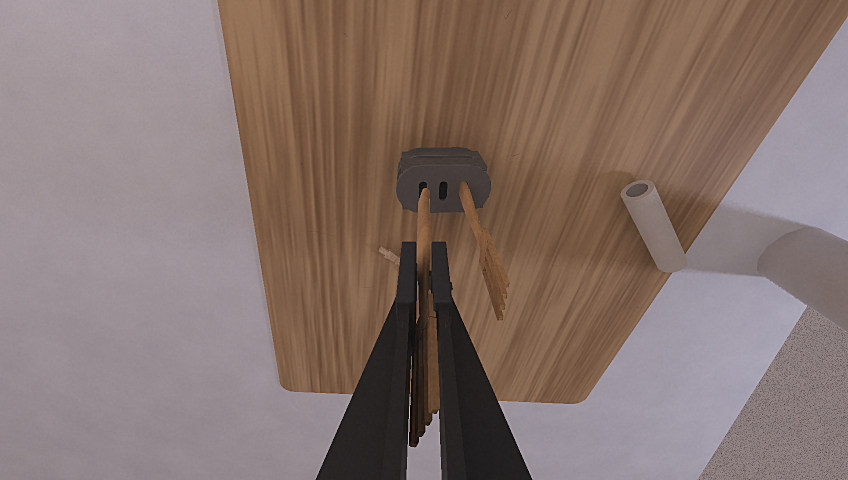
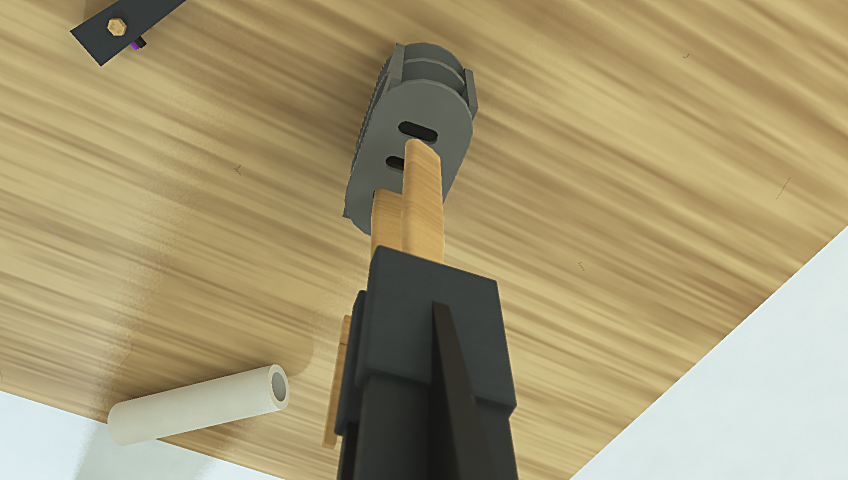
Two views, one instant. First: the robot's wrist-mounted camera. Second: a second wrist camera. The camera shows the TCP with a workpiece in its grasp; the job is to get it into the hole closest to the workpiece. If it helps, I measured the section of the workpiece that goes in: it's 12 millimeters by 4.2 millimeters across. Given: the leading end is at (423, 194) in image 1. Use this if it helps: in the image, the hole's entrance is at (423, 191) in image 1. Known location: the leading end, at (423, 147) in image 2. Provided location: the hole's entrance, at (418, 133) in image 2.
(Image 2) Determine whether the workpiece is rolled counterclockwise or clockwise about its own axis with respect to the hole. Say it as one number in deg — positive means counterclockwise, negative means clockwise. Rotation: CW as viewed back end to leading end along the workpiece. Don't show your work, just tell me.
-18
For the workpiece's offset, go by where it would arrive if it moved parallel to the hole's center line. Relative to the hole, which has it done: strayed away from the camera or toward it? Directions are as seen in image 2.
away
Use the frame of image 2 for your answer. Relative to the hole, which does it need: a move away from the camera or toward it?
toward
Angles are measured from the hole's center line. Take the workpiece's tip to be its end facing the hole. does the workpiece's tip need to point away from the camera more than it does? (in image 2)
no
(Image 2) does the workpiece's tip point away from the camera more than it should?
yes
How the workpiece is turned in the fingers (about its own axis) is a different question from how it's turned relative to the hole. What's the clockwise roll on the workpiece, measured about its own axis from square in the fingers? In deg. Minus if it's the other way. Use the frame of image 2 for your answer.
18
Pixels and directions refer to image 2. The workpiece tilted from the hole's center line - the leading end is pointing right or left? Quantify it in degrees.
0 degrees
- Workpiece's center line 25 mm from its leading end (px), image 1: (423, 213)
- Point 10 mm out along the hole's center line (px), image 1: (423, 198)
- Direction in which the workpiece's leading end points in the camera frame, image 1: [0.00, -0.53, 0.84]
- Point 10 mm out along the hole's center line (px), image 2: (417, 147)
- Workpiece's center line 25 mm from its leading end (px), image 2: (422, 185)
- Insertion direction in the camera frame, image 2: [0.01, -0.57, 0.82]
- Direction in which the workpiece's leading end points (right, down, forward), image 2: [0.00, -0.53, 0.84]
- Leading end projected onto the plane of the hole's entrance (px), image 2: (423, 135)
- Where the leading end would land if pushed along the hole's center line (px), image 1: (423, 188)
